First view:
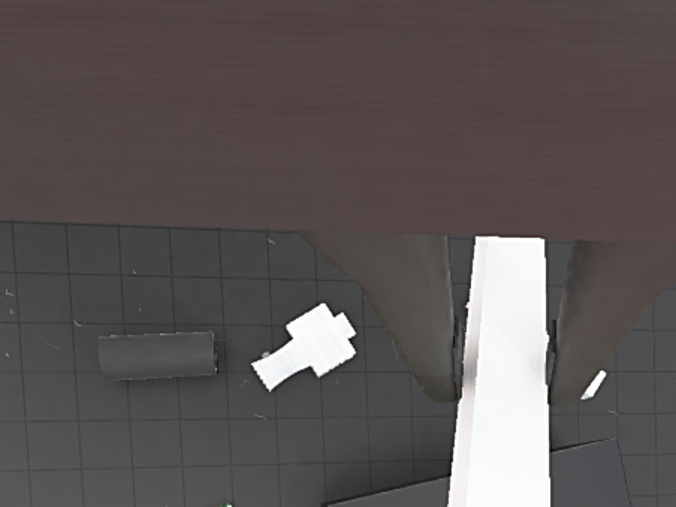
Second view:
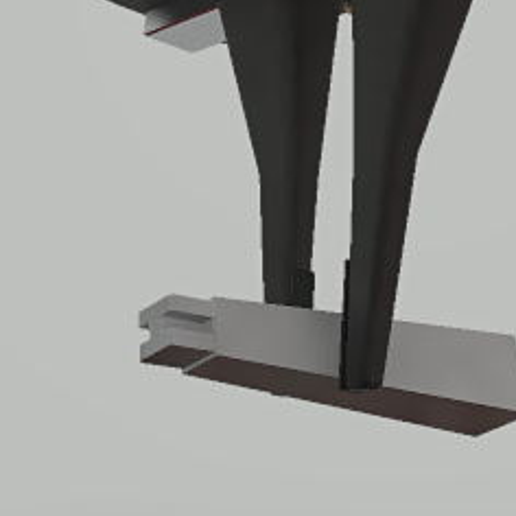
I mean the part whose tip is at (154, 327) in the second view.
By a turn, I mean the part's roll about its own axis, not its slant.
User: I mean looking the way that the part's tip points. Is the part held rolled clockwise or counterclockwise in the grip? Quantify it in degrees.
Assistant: 15 degrees clockwise
